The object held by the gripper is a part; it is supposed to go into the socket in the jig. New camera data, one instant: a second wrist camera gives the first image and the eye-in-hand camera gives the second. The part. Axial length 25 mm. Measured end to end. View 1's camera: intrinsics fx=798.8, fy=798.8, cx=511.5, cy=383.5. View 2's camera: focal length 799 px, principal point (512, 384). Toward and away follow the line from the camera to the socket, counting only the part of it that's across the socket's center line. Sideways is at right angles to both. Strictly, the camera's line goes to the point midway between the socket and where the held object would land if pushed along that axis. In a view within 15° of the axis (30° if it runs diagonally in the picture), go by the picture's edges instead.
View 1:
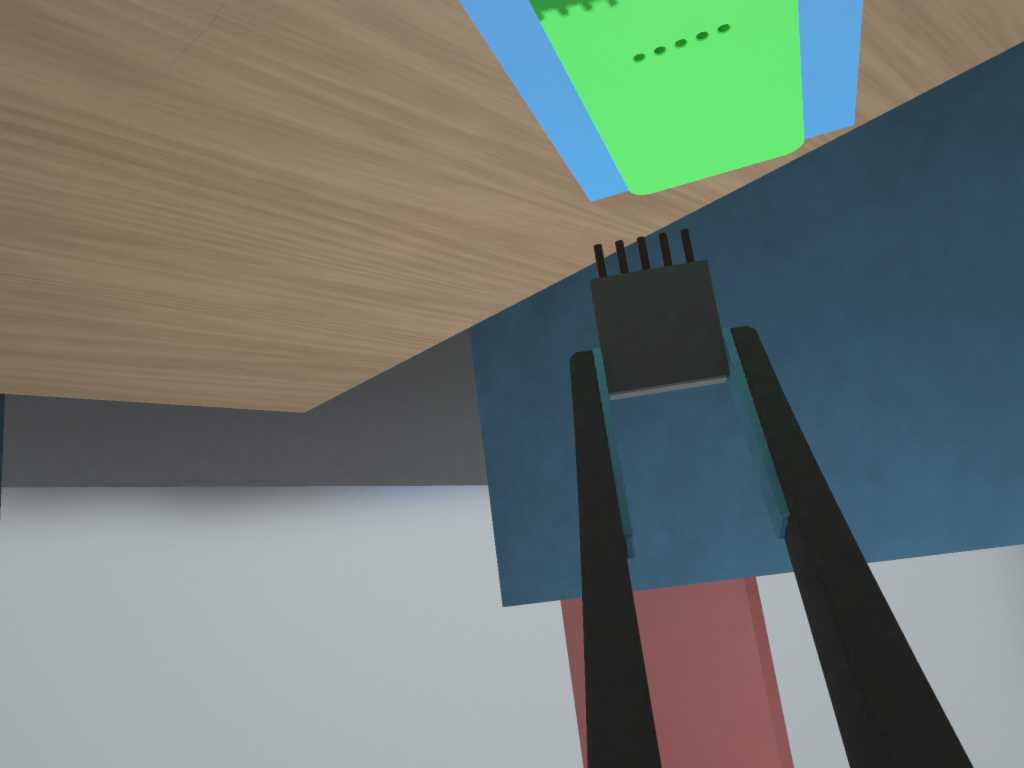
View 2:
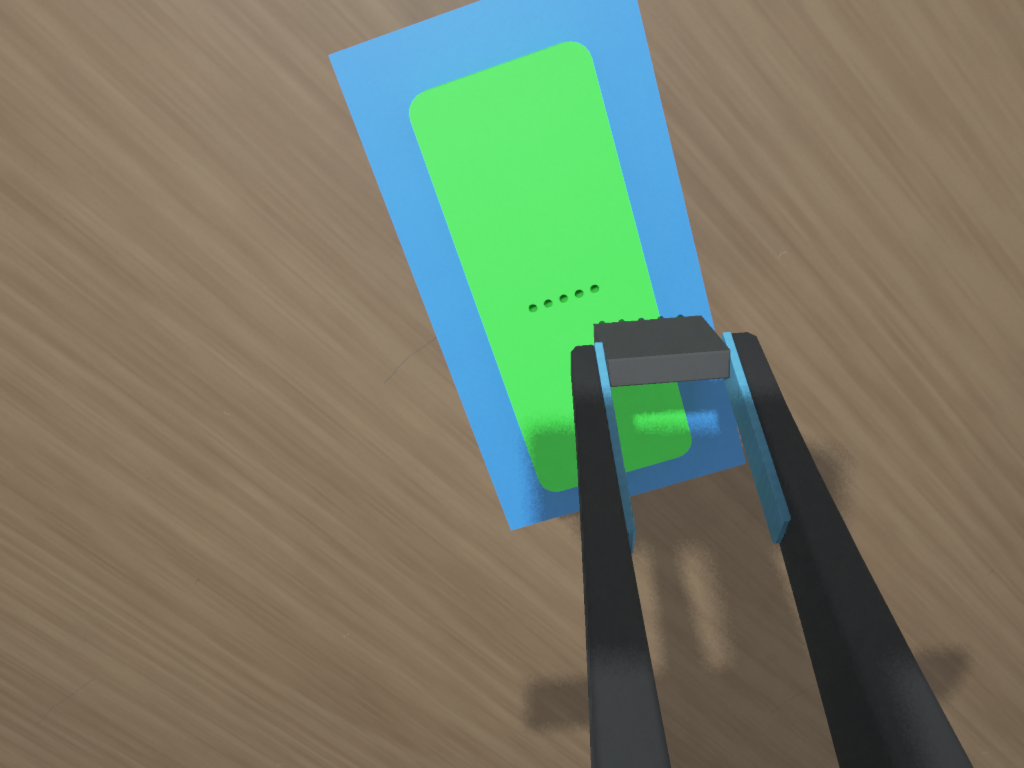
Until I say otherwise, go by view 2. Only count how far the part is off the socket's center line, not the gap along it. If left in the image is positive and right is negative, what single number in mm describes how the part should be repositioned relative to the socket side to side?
+12 mm
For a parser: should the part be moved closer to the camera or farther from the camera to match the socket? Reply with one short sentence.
It should be moved farther from the camera.
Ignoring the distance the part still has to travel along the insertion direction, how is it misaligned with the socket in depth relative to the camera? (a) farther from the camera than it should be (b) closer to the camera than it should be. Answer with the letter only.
b
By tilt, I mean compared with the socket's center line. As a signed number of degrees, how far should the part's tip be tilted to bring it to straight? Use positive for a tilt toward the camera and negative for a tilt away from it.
+2°
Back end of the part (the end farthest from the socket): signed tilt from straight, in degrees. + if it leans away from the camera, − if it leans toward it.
-2°
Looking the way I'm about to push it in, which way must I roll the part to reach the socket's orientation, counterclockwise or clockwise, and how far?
Counterclockwise, 14°.
